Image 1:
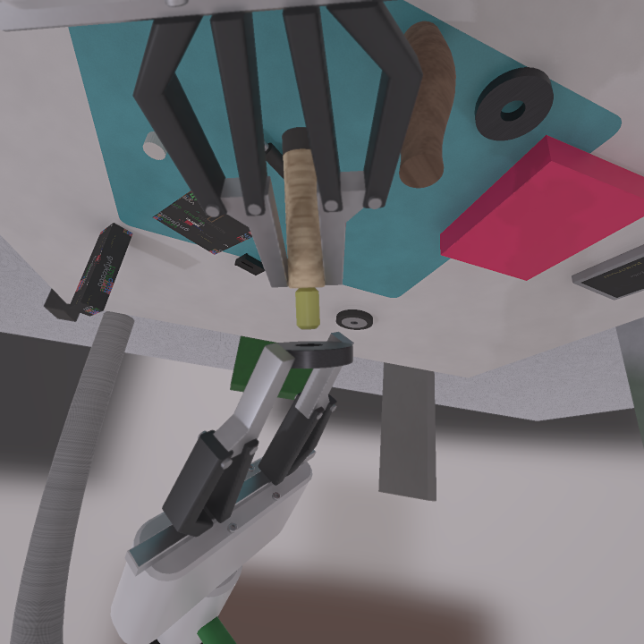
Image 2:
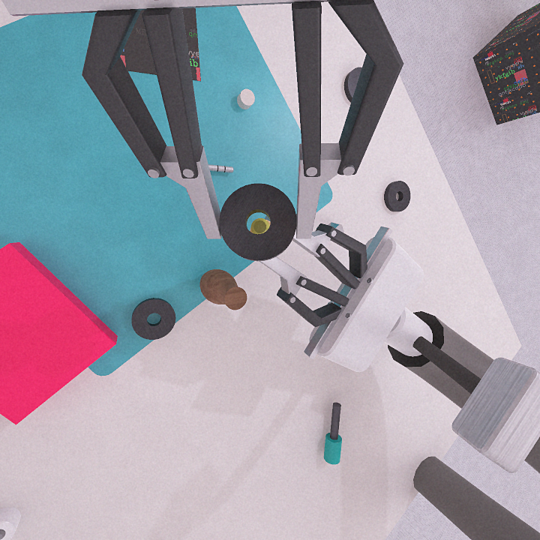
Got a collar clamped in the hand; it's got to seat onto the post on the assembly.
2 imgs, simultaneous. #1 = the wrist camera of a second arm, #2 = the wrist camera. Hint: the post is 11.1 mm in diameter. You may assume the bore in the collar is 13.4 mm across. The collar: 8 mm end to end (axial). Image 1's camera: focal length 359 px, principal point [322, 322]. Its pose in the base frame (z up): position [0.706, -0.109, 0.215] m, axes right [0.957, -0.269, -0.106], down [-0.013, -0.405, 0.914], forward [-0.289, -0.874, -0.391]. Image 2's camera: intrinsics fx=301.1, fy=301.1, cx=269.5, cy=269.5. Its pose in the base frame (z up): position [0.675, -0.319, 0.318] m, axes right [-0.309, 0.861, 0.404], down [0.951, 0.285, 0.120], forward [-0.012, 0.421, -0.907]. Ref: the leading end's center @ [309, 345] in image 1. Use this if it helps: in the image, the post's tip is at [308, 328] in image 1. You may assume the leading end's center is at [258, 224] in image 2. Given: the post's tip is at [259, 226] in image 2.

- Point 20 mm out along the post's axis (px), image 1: [310, 370]
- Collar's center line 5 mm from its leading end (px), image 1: [309, 355]
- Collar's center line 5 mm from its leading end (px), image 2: [258, 222]
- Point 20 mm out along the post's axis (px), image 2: [256, 220]
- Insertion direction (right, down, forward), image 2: [0.06, 0.03, 1.00]
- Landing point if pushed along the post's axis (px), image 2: [259, 226]
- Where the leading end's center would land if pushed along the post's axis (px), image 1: [308, 328]
